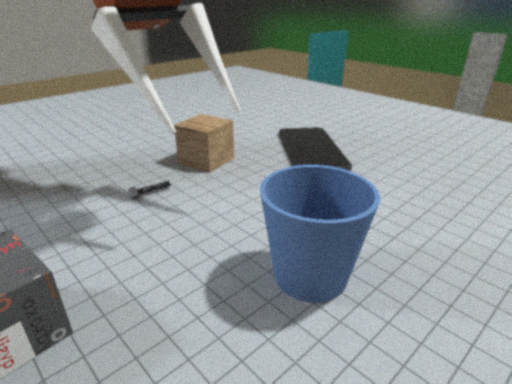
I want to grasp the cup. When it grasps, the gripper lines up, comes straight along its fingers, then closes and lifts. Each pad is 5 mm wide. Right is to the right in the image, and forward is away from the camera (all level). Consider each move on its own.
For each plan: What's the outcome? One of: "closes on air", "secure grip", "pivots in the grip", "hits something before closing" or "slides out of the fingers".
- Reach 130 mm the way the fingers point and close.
slides out of the fingers
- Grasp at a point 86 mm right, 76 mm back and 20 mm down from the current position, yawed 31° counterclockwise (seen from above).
closes on air
